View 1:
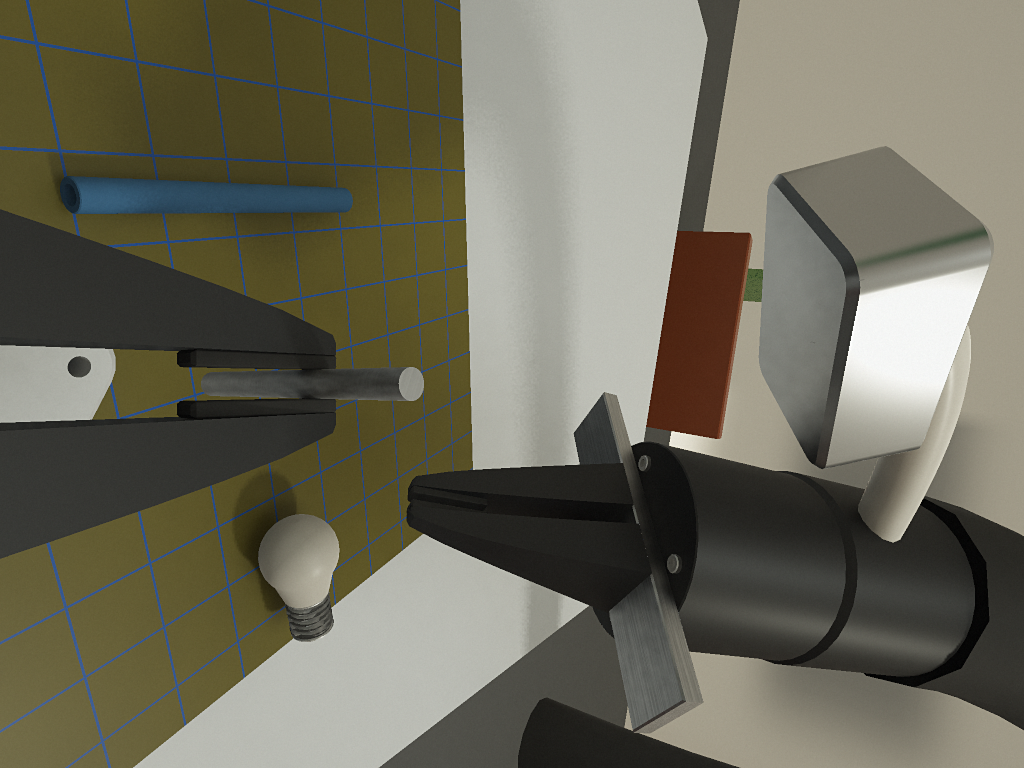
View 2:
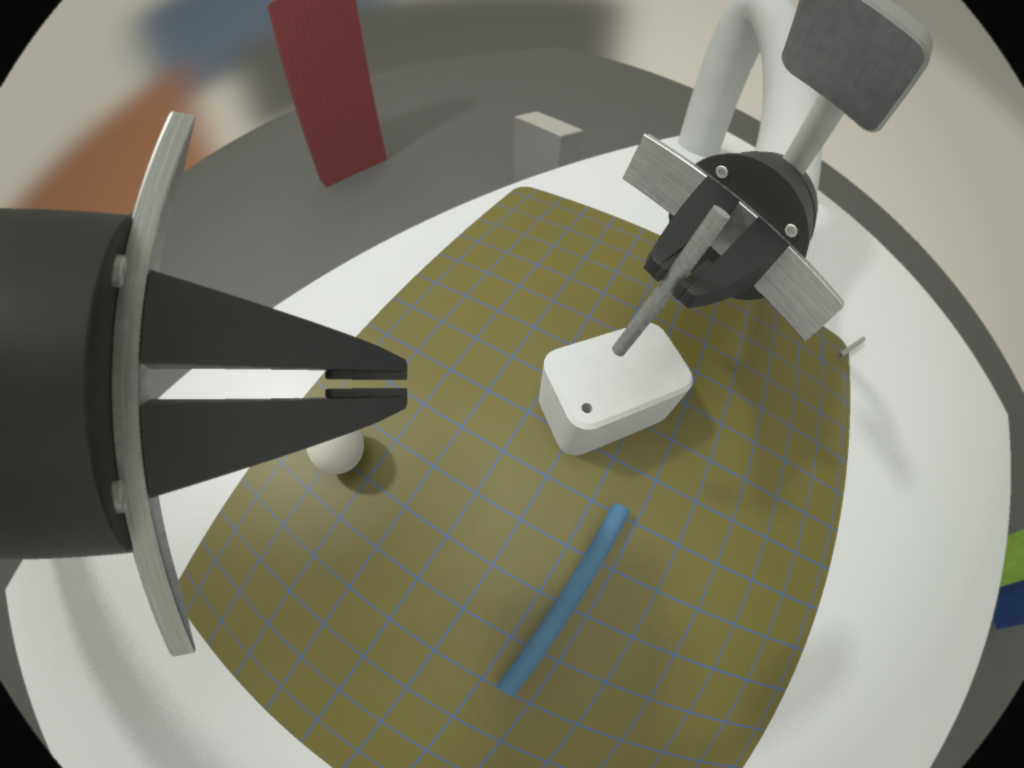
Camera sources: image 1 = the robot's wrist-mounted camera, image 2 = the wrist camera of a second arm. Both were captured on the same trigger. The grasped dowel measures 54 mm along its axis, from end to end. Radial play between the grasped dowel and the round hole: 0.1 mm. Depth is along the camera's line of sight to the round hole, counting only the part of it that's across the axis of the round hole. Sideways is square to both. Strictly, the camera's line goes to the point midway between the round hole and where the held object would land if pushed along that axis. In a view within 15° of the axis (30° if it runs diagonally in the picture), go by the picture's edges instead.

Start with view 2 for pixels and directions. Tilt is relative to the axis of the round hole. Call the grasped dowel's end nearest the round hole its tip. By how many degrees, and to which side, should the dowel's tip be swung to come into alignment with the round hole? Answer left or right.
11 degrees, right
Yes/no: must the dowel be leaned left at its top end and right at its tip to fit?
yes
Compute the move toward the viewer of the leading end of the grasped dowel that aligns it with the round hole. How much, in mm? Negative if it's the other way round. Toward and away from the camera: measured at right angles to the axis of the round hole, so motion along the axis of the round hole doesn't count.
-0.7
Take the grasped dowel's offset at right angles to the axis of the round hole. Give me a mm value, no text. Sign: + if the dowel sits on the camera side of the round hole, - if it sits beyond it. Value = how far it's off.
0.7
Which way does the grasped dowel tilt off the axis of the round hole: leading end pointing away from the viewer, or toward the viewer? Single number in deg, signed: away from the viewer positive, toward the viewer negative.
-8
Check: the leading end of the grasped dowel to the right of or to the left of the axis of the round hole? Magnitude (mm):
2.4 mm right
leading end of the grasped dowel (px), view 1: (213, 384)
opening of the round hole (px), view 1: (79, 366)
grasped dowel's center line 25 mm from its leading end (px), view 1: (288, 384)
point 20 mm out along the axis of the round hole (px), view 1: (133, 379)
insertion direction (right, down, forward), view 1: [-0.88, -0.14, 0.45]
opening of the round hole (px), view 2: (586, 408)
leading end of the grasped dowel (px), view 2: (618, 350)
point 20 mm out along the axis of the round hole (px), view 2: (596, 384)
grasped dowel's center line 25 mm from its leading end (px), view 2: (660, 296)
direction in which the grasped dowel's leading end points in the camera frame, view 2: [-0.23, 0.50, 0.84]
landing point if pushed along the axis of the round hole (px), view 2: (591, 411)
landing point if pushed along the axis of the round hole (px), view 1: (79, 355)
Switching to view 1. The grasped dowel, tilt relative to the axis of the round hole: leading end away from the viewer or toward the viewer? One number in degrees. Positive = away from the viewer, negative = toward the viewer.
12
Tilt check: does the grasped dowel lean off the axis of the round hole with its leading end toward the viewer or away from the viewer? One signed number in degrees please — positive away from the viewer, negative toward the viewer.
12
